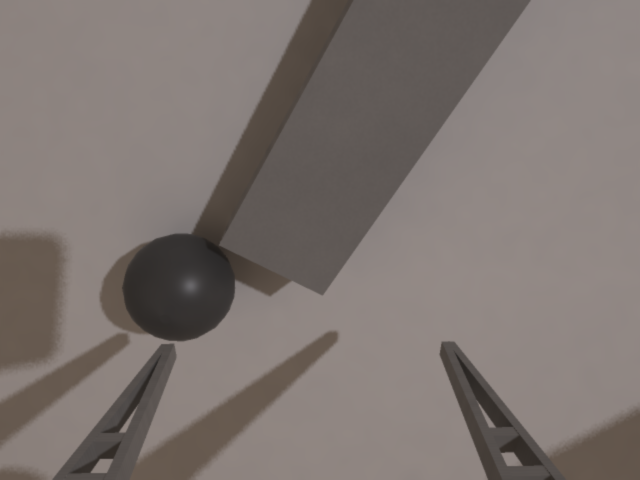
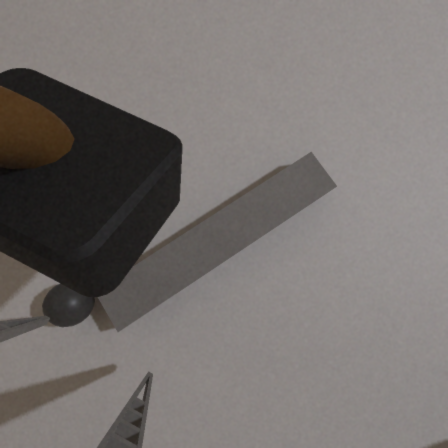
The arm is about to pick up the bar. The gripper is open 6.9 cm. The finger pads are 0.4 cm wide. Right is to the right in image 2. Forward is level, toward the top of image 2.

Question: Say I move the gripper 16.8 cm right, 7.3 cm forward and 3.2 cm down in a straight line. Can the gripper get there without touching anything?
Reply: No
